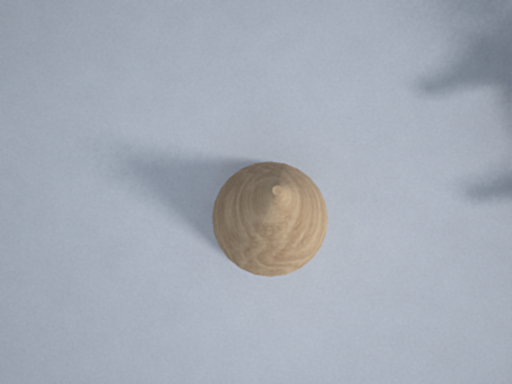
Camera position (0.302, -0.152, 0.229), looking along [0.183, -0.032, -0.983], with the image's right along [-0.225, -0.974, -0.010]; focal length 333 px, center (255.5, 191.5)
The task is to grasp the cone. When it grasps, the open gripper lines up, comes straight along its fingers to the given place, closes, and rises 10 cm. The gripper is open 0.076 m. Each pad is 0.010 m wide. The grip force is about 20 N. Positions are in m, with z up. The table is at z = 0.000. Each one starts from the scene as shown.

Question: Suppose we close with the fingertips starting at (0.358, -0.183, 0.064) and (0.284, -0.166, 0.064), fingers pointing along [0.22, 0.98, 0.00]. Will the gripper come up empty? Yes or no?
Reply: Yes

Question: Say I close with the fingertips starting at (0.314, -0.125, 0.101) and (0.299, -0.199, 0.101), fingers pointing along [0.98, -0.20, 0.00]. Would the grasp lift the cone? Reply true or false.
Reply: false
